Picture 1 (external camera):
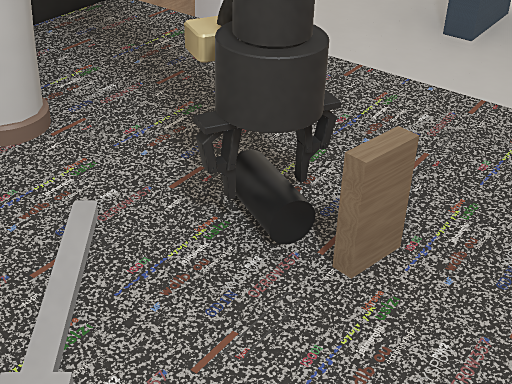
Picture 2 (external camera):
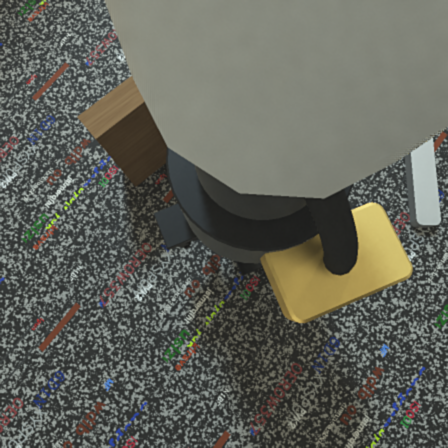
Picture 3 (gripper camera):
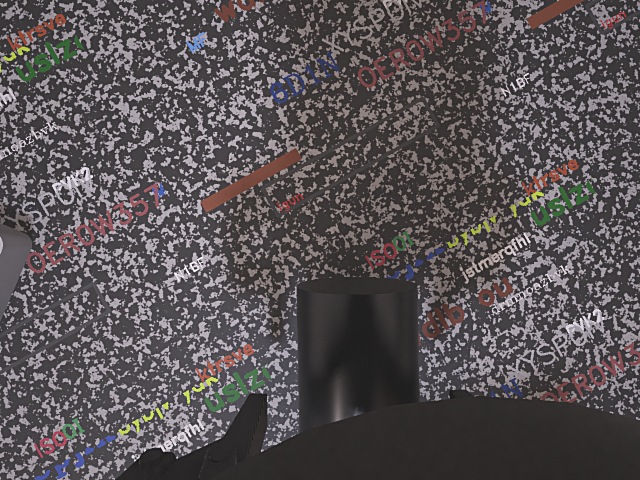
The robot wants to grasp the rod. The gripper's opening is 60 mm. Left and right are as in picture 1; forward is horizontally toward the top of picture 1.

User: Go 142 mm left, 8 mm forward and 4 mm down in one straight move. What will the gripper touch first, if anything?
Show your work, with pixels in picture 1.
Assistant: Path of the gripper's tip: (265, 186) to (98, 181)
Height above the table: 27 mm to 23 mm
After 12 mm, a finger hits the rod at (286, 181).
Answer: The rod
